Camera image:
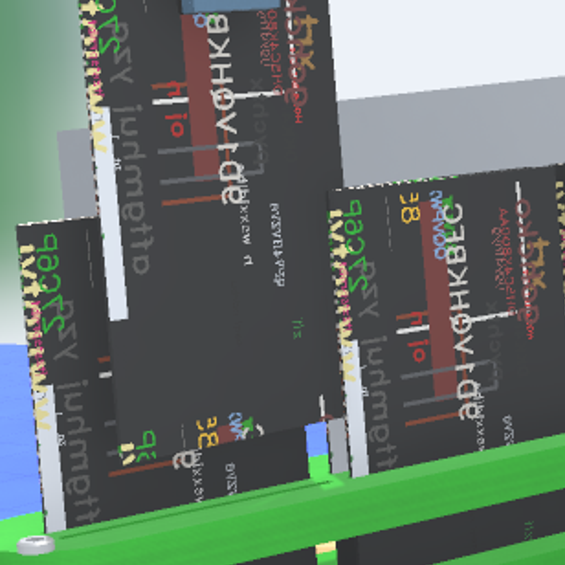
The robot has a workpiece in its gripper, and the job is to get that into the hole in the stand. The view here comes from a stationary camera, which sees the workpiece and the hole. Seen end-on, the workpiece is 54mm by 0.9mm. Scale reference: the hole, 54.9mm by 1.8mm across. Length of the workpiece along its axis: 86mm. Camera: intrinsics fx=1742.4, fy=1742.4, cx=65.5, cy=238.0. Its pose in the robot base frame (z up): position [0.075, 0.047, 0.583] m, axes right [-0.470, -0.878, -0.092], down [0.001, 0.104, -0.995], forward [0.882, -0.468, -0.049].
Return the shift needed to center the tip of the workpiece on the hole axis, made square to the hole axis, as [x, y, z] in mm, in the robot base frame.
[1.0, 10.0, 0.0]
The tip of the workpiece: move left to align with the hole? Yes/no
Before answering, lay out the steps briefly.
Lower end at (247, 437), hole at (201, 508)
Gap along the axis ≈ 10.7 mm
Pushed straight in, it lands at (252, 499)
Its miss has a component of 52.4 px right
Scale that way ≈ 5.82 px/mm
Offset = 52.4 / 5.82 = 9.0 mm
Answer: Yes
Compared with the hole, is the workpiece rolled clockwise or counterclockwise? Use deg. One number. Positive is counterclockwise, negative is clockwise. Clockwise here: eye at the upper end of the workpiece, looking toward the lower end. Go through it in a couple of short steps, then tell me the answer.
Across its lower end, its midline runs from (128, 463) to (355, 414)
Matched to the hole, that would run from (119, 462) to (365, 415)
So it's rolled about 6° counterclockwise
Answer: +6
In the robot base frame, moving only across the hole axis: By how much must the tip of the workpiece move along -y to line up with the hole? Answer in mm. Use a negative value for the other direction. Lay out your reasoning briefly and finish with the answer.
Move right ≈ -9.0 mm, along [-0.54, -0.84, 0.00]
Move to the far side ≈ -4.6 mm, along [0.84, -0.54, 0.00]
y: -9.0 × -0.84 + -4.6 × -0.54 = 10.0 mm
Answer: -10.0
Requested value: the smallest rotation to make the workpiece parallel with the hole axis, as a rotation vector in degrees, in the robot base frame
[0, 0, 0]
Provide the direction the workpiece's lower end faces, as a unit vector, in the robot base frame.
[0.00, 0.00, -1.00]
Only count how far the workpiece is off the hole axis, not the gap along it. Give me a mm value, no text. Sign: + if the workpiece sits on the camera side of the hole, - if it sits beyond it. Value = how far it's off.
-4.6
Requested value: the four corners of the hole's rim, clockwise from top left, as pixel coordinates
(60, 536), (324, 481), (331, 482), (65, 538)
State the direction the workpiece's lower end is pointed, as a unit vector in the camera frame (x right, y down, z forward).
[0.09, 0.99, 0.05]
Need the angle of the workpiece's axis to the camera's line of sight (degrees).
80°
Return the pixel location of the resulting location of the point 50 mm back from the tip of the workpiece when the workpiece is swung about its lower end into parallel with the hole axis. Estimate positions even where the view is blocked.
(221, 149)
